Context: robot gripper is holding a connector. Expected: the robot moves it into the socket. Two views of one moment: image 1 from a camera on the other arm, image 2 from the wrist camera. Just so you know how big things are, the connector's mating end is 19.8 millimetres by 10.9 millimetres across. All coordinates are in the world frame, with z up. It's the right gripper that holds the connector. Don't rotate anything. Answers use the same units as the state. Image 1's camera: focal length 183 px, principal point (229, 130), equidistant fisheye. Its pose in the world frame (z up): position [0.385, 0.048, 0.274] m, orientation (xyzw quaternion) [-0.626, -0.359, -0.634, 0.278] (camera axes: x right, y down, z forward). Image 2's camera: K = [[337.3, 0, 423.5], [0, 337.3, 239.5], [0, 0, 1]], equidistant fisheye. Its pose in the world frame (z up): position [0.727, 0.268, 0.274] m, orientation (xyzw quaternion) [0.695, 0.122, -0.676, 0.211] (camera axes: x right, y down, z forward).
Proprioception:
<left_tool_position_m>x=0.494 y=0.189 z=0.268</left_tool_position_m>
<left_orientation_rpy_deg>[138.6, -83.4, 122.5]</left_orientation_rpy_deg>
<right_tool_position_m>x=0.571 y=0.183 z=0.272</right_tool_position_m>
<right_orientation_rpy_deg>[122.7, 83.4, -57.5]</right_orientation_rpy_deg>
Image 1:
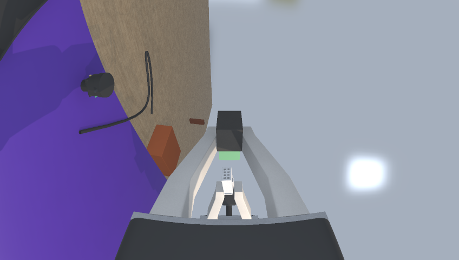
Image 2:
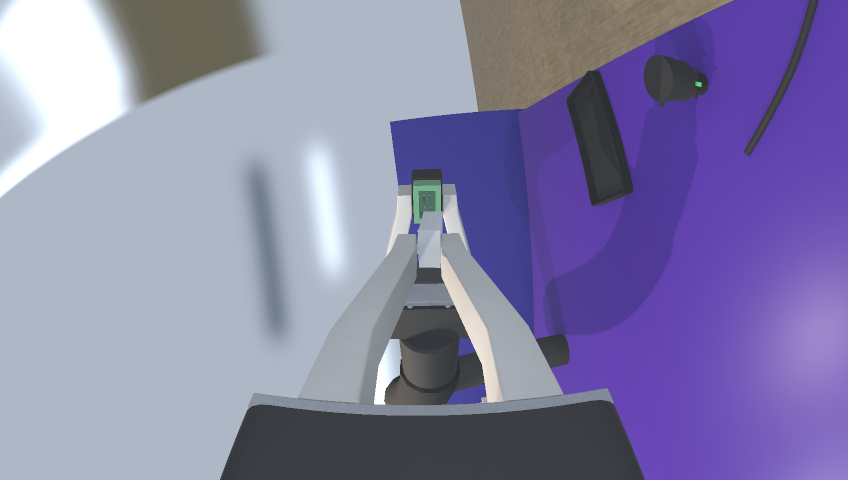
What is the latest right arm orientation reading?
[122.7, 83.4, -57.5]

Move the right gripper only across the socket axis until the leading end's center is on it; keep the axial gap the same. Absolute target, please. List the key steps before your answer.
Now at x=0.571 y=0.183 z=0.272
Move by x=0.000 y=0.000 z=0.003
x: 0.571 + 0.000 = 0.571
y: 0.183 + 0.000 = 0.183
z: 0.272 + 0.003 = 0.275
Answer: x=0.571 y=0.183 z=0.275

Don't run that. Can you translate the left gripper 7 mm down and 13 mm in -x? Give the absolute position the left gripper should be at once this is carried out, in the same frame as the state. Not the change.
x=0.481 y=0.189 z=0.261
